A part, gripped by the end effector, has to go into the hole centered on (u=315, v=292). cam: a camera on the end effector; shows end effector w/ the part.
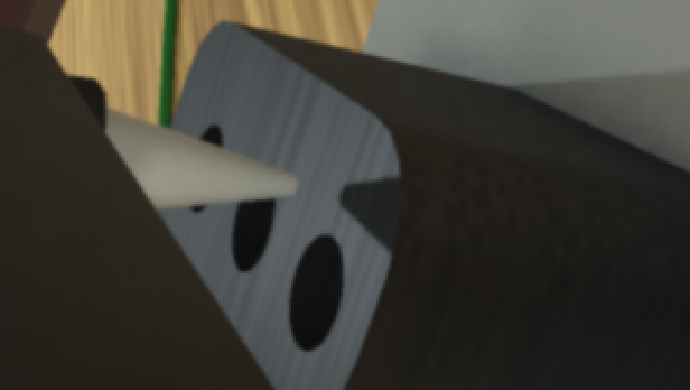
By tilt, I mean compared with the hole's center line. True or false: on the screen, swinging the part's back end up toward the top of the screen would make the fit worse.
False
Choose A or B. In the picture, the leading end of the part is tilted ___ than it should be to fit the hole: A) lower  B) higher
B
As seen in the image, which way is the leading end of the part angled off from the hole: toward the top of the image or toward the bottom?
top
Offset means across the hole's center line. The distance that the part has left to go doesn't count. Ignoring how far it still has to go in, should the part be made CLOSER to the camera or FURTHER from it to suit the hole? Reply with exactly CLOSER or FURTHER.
CLOSER
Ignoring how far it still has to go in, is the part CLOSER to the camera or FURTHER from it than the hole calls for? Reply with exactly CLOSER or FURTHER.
FURTHER
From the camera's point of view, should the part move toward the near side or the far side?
Toward the near side.
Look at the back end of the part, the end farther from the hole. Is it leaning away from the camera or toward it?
Away
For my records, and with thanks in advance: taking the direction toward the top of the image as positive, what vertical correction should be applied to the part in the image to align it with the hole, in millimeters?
-8.8 mm
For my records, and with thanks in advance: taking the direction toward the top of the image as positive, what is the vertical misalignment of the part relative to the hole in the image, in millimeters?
+8.8 mm
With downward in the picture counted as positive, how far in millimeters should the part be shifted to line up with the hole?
+8.8 mm
